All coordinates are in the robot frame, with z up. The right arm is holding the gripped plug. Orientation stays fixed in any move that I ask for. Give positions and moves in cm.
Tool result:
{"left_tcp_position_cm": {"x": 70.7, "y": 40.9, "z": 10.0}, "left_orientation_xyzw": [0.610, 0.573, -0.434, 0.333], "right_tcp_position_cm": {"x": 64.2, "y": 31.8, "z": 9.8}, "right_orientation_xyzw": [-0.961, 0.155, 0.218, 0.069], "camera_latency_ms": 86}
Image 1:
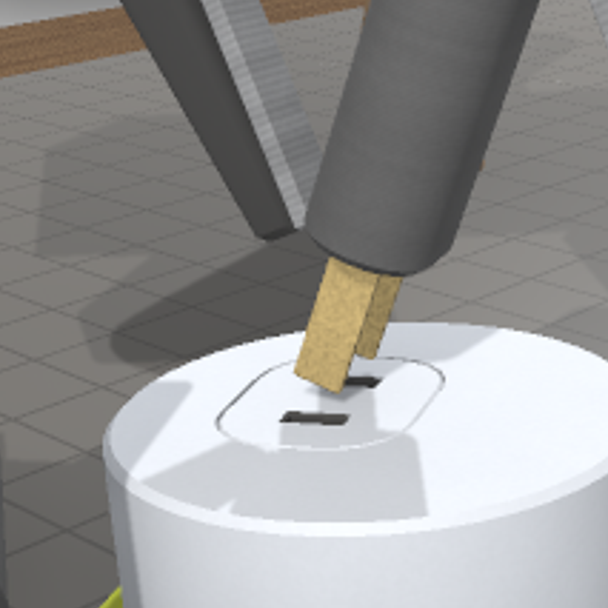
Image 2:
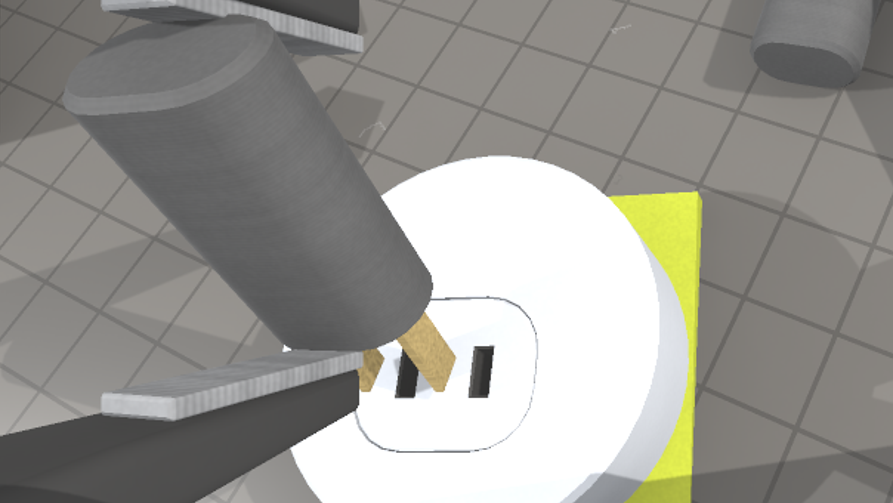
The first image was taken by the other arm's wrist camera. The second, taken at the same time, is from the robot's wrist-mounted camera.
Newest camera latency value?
86 ms
